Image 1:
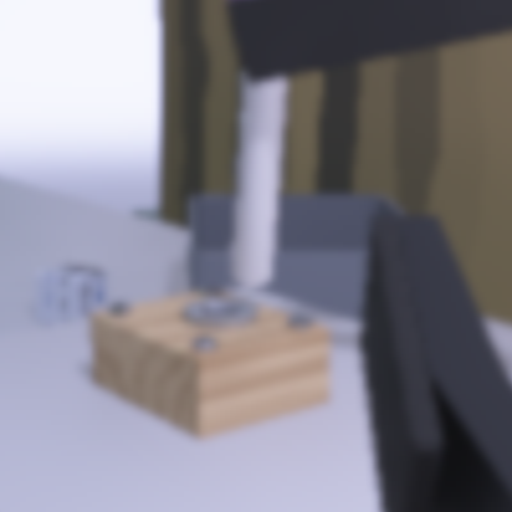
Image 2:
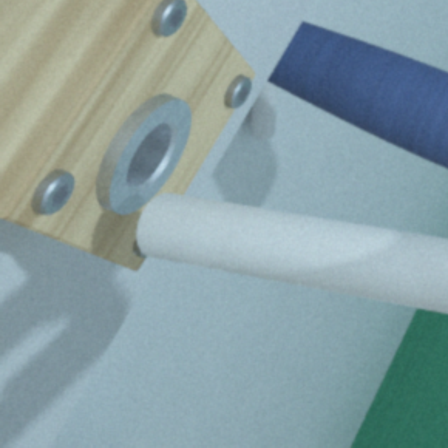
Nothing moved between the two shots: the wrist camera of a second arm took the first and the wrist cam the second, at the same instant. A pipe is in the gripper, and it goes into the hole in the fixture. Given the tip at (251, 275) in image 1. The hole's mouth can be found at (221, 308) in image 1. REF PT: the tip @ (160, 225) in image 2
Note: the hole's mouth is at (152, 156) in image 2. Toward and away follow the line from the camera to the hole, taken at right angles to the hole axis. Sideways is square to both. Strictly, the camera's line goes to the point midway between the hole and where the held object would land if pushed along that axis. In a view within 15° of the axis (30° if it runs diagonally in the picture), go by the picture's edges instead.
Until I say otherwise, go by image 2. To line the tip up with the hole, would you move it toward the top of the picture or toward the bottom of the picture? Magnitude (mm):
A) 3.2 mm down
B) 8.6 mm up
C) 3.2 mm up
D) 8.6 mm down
B
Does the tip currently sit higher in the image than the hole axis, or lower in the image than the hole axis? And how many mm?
lower, 8.6 mm
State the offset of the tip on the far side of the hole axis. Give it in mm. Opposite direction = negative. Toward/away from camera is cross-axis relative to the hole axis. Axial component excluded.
-1.8
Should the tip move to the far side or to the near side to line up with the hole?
far side
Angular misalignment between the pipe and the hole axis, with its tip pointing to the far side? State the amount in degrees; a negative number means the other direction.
18
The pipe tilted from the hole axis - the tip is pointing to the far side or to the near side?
far side
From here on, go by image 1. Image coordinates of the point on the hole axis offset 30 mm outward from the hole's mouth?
(220, 190)
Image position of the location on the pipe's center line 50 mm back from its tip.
(264, 95)
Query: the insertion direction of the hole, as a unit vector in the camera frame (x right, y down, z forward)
[0.01, 0.98, 0.18]
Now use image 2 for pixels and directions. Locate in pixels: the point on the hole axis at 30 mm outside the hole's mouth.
(323, 231)
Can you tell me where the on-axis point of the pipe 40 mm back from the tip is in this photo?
(393, 266)
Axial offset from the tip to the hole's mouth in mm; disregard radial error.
7.5 mm
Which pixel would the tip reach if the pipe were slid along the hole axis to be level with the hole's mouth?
(117, 205)
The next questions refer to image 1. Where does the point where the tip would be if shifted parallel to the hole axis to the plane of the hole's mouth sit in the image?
(251, 304)
